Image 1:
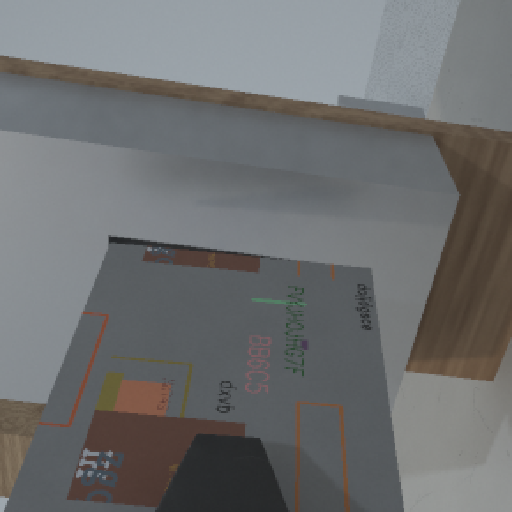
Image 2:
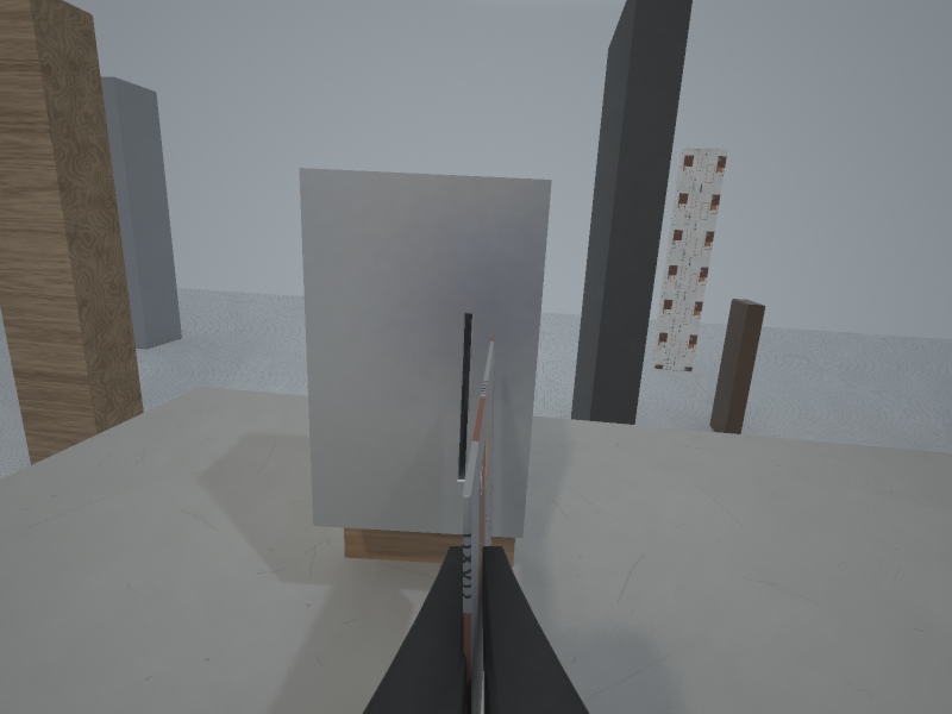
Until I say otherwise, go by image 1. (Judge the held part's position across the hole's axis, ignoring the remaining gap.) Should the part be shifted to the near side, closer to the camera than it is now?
No

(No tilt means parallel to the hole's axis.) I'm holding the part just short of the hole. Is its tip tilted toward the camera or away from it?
Toward the camera.

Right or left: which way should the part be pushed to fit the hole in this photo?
It should be pushed to the left.

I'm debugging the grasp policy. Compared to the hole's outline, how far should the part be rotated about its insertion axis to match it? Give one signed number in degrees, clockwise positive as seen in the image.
2.7°

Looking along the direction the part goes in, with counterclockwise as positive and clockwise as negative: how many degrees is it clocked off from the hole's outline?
2.7°

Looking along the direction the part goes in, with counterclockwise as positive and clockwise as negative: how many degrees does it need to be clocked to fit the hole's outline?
-2.7°
